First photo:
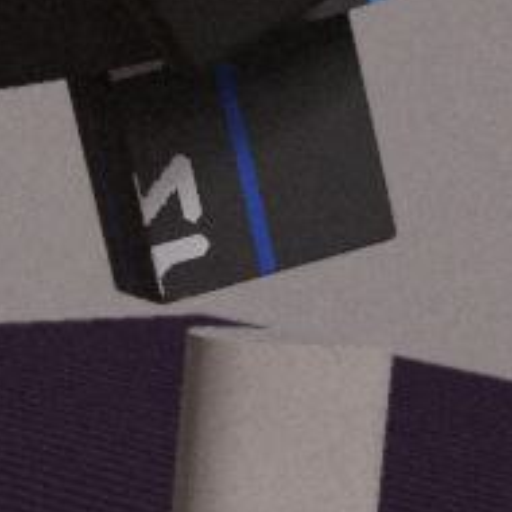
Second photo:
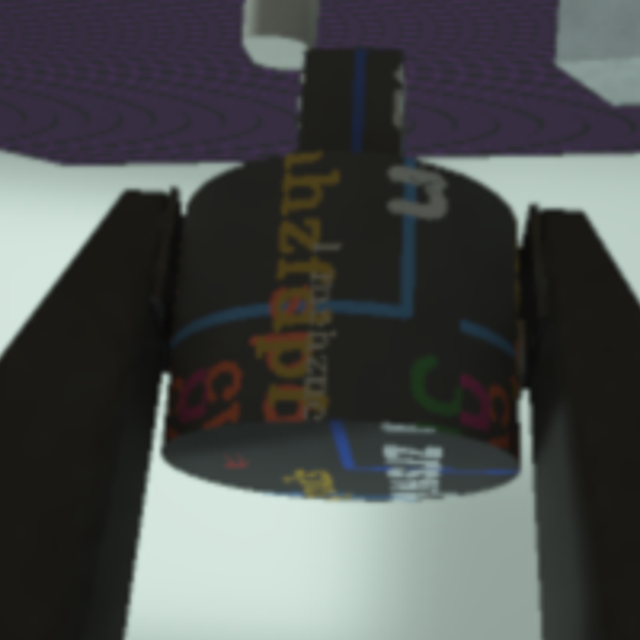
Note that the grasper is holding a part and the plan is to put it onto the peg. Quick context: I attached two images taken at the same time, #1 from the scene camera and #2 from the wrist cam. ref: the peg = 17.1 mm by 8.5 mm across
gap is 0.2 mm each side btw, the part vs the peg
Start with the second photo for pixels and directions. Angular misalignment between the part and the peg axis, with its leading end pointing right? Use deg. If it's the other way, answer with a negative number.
-1

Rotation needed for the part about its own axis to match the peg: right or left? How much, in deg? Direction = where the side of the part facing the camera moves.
0 degrees

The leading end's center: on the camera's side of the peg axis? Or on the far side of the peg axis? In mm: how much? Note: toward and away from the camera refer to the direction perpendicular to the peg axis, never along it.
Camera's side, 1 mm

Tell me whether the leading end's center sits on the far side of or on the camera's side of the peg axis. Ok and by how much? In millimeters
Camera's side, 1 mm

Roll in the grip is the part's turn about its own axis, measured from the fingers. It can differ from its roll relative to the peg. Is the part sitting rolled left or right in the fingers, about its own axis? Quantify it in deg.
Left, 5 degrees

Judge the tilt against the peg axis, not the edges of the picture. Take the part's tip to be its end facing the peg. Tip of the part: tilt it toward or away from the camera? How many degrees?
Toward, 18°

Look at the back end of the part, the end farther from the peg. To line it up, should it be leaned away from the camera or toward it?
Away
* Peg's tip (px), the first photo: (290, 336)
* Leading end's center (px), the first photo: (255, 265)
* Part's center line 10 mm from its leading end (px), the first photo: (228, 149)
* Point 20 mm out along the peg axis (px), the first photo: (313, 89)
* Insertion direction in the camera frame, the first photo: [-0.07, 0.98, 0.17]
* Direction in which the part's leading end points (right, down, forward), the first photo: [0.24, 0.95, 0.19]
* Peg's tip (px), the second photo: (279, 53)
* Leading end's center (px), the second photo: (357, 90)
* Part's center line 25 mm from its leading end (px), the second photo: (350, 262)
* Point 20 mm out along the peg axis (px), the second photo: (268, 200)
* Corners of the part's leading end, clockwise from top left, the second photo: (302, 46), (404, 46), (407, 129), (317, 128)
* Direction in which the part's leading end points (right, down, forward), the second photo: [0.04, -0.93, 0.36]
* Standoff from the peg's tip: 4 mm
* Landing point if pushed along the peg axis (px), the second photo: (360, 58)
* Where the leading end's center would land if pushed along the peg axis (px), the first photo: (250, 316)
